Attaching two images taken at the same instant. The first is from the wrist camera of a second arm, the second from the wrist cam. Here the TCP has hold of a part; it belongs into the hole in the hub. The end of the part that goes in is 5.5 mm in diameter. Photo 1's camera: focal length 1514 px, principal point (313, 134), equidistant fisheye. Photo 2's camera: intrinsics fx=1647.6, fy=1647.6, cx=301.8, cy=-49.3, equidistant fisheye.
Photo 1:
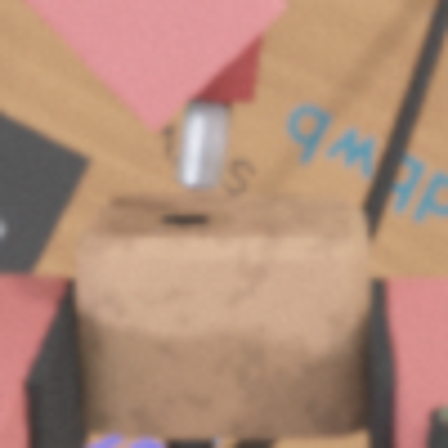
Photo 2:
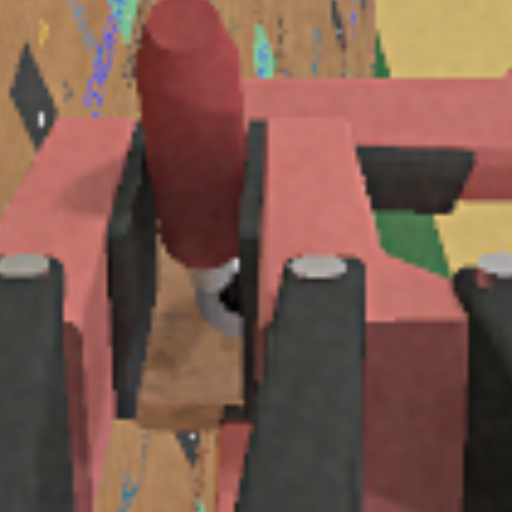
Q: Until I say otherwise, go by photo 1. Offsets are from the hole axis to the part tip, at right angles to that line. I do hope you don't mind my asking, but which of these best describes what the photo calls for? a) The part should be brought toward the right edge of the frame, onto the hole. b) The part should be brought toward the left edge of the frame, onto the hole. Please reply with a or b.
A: b
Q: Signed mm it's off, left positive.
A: -1.5 mm
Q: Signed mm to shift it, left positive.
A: 1.5 mm
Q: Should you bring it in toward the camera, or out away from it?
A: In toward the camera
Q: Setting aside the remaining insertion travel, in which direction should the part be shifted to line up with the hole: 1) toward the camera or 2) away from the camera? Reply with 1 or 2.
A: 1
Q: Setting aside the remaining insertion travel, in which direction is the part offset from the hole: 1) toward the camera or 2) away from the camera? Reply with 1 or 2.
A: 2
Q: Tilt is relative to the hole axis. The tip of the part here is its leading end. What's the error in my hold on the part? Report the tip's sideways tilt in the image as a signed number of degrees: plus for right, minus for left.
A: -8.4°
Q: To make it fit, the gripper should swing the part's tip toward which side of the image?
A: Right
